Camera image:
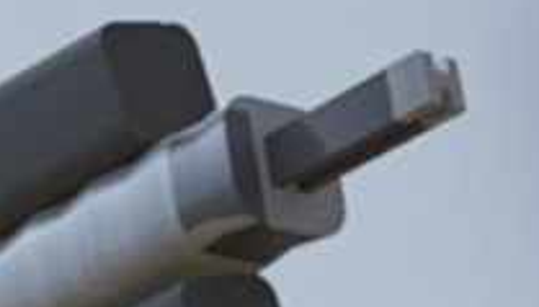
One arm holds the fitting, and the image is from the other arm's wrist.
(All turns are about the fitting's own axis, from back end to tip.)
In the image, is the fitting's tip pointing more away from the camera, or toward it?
toward
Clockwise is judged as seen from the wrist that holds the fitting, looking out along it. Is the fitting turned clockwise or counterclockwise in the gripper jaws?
counterclockwise
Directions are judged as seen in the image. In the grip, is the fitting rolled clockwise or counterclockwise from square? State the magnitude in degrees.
clockwise, 12°
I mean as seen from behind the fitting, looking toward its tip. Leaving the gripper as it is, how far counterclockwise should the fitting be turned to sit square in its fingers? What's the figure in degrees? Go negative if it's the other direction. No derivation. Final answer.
-12
